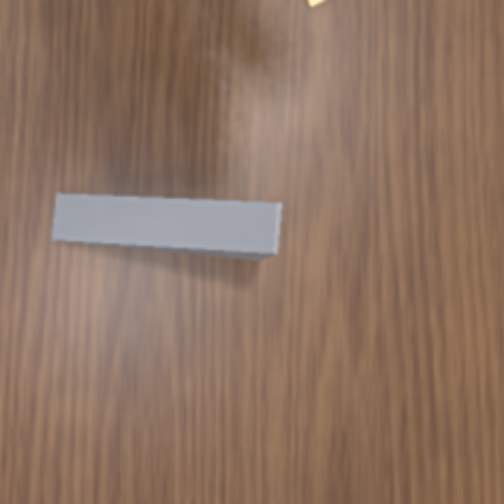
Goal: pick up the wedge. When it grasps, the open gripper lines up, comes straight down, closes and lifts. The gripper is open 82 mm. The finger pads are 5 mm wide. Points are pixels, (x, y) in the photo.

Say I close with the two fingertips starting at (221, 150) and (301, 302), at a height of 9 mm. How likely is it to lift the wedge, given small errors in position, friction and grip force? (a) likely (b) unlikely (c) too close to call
c
